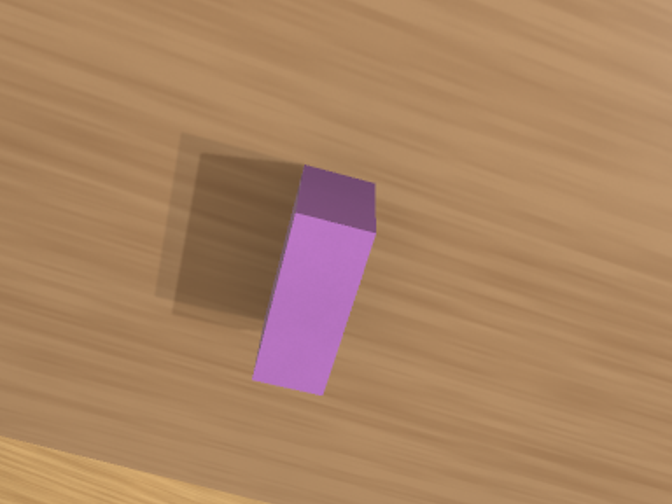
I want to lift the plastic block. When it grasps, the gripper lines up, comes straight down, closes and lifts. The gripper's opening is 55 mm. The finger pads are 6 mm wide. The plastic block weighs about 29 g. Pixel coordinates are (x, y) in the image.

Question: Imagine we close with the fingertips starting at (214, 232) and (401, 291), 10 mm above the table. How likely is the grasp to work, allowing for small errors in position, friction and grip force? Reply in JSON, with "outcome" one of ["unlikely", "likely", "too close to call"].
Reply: {"outcome": "likely"}
